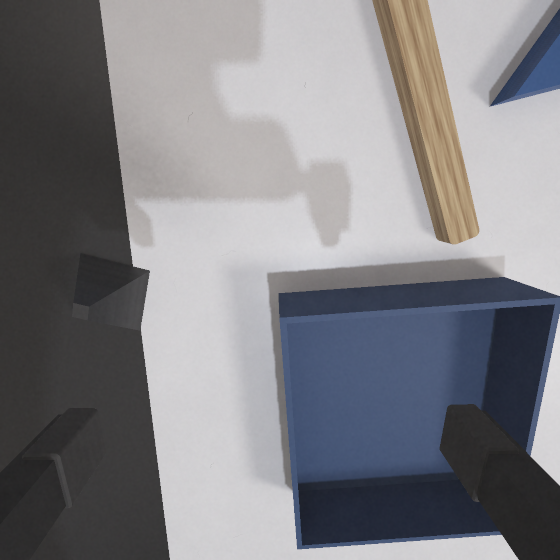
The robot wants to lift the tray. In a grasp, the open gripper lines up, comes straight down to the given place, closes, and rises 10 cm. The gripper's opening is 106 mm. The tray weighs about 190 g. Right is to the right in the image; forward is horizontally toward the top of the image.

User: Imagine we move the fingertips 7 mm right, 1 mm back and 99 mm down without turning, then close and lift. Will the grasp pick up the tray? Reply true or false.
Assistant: false

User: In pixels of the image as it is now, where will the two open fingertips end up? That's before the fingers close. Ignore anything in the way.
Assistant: (202, 312) and (368, 312)

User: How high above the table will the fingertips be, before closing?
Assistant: 28 mm
